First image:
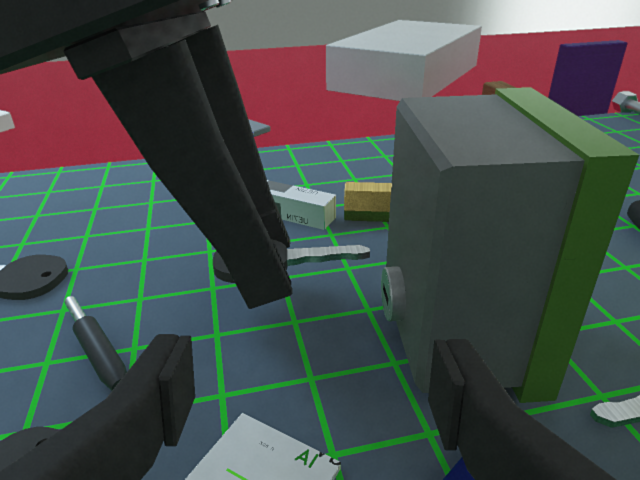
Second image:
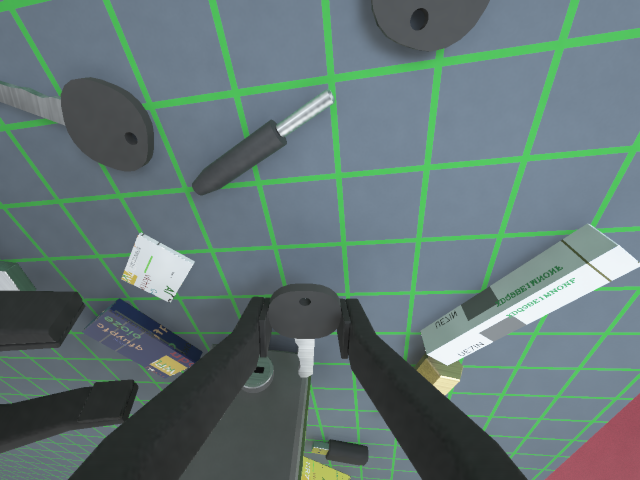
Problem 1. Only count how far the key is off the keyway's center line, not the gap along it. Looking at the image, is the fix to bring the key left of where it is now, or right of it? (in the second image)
The fix is to bring it left.
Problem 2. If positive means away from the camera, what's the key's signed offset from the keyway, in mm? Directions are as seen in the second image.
-6.8 mm
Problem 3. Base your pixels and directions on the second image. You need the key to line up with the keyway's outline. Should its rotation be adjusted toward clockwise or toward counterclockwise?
It should be adjusted toward clockwise.
